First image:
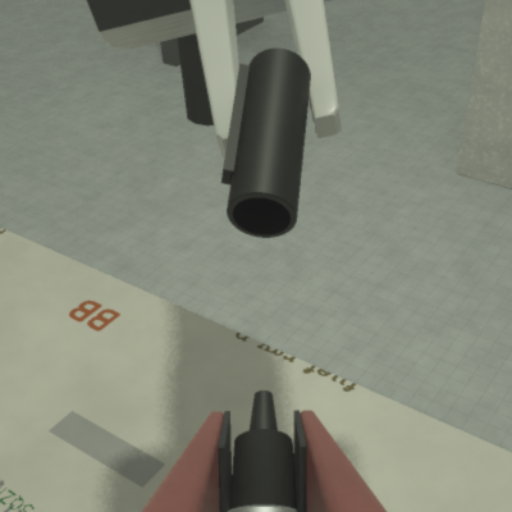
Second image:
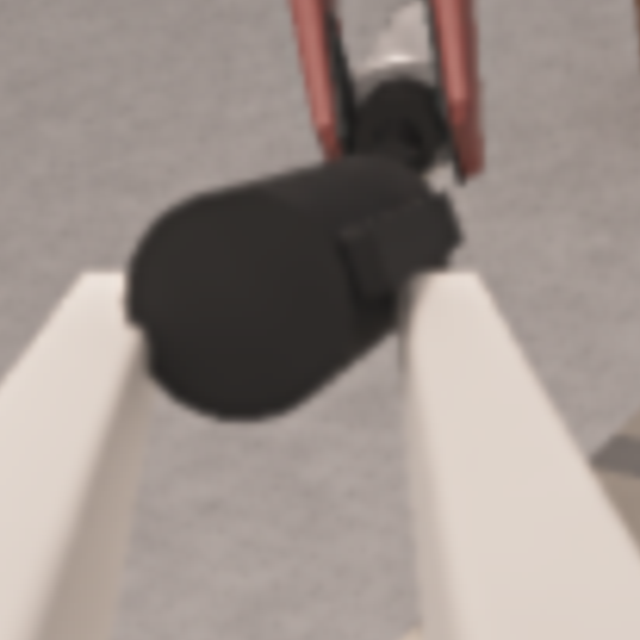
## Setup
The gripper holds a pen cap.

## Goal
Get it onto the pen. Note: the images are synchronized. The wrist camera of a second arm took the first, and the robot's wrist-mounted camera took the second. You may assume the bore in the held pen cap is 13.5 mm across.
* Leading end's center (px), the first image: (261, 216)
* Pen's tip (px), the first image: (263, 395)
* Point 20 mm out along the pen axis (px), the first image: (263, 312)
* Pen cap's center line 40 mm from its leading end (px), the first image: (277, 89)
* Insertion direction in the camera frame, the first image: [0.01, 0.85, -0.53]
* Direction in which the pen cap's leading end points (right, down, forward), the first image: [-0.09, 0.91, -0.41]
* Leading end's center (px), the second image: (365, 242)
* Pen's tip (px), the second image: (392, 154)
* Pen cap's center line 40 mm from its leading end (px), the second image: (254, 297)
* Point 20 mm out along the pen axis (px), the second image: (380, 186)
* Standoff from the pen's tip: 4.8 cm
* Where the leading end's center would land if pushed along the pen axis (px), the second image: (396, 153)
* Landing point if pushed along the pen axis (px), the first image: (261, 395)
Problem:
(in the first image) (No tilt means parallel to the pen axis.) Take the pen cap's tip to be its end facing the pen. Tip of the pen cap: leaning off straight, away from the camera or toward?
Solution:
Away
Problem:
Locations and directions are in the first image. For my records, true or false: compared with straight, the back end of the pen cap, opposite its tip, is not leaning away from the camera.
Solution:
True
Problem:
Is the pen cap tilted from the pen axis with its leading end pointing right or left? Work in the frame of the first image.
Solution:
Left
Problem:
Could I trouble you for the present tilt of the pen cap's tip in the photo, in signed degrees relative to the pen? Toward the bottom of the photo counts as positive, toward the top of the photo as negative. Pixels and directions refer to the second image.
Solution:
+7°
